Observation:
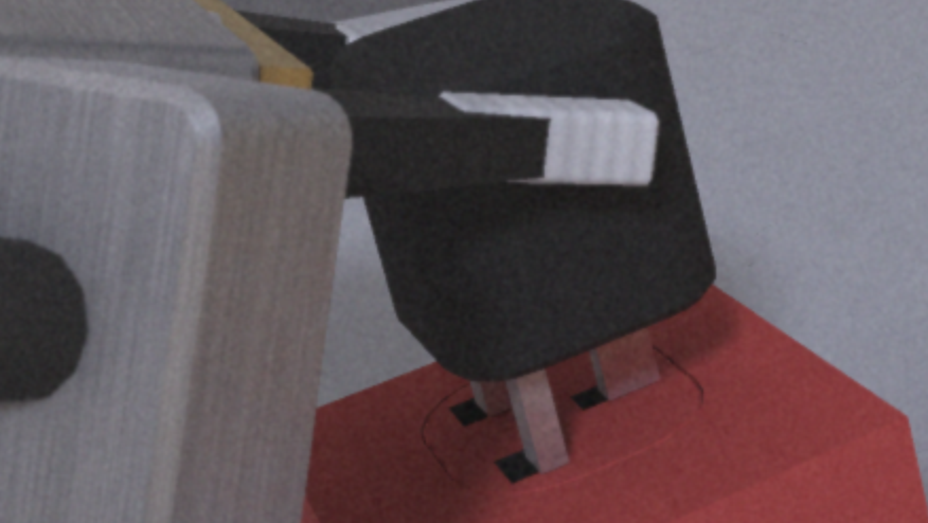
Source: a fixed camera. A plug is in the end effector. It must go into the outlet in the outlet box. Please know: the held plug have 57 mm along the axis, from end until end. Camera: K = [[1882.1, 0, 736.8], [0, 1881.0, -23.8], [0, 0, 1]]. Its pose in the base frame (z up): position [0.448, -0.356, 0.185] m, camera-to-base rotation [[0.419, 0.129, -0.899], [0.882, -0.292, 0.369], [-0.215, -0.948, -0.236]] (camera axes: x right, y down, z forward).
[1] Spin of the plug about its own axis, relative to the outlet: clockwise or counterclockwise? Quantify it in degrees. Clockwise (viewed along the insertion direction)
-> counterclockwise, 1 degree
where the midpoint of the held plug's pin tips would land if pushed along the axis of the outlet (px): [583, 409]
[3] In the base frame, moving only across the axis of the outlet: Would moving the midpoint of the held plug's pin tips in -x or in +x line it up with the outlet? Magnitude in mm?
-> -x, 2.7 mm
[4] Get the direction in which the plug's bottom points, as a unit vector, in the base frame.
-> [-0.01, 0.00, -1.00]
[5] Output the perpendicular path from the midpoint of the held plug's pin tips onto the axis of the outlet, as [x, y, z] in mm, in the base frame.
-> [-2.7, -2.6, 0.0]
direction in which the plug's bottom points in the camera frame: [0.21, 0.95, 0.24]
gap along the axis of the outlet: 0.3 mm
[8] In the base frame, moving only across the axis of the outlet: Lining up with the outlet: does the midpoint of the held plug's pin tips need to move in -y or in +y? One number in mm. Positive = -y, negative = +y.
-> +2.6
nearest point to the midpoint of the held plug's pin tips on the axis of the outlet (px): [559, 408]
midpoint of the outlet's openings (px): [560, 410]
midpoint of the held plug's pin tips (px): [582, 408]
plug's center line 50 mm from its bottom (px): [497, 78]
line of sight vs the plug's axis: 64 degrees
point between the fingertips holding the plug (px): [566, 101]
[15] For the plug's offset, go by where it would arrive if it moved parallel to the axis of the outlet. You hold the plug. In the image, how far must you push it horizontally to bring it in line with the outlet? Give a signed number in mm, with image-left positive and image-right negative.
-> +3.2 mm
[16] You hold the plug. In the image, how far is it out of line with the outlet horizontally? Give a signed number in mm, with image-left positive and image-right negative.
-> -3.2 mm
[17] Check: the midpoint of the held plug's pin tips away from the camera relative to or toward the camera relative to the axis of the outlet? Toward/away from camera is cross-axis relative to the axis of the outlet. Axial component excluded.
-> toward
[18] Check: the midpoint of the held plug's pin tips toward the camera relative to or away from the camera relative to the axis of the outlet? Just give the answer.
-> toward
